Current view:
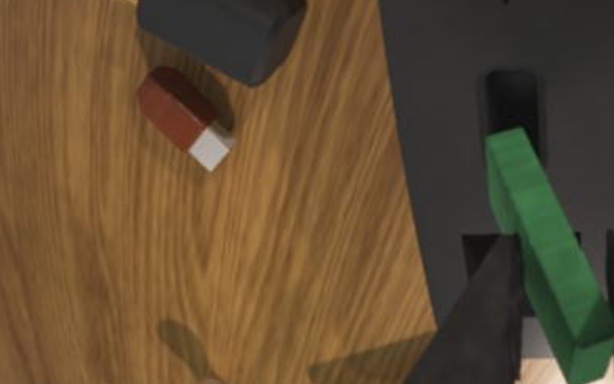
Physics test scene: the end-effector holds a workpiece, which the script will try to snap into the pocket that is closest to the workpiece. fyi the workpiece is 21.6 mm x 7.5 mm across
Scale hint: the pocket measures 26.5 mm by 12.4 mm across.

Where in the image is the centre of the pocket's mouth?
(512, 123)

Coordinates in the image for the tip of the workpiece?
(504, 165)

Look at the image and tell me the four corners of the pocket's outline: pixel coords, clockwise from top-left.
(482, 73), (536, 72), (540, 169), (491, 171)

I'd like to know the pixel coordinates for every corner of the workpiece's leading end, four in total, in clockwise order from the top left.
(487, 136), (518, 127), (518, 191), (491, 199)

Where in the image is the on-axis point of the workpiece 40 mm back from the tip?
(584, 344)

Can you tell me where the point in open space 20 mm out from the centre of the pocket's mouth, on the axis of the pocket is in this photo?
(507, 168)

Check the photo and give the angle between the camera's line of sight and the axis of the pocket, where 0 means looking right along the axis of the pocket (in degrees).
28.4°

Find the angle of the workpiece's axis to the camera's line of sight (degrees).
53.8°

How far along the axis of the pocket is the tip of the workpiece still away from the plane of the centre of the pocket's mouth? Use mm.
27.0 mm

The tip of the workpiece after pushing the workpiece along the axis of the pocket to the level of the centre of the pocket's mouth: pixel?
(512, 104)

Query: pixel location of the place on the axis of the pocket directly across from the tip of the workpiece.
(505, 187)

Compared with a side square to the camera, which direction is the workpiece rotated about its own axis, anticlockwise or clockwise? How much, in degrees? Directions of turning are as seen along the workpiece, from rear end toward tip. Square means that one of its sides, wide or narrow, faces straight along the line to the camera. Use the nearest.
Clockwise, 12.9°

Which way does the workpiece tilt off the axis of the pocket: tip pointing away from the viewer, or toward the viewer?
Toward

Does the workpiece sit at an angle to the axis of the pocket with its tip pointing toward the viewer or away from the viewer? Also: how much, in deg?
Toward, 17.5°

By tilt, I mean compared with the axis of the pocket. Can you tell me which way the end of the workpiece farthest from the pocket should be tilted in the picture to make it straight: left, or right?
Left

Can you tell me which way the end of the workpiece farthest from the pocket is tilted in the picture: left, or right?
Right

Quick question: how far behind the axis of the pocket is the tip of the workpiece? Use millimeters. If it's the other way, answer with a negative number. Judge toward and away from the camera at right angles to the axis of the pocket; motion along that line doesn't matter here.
-5.1
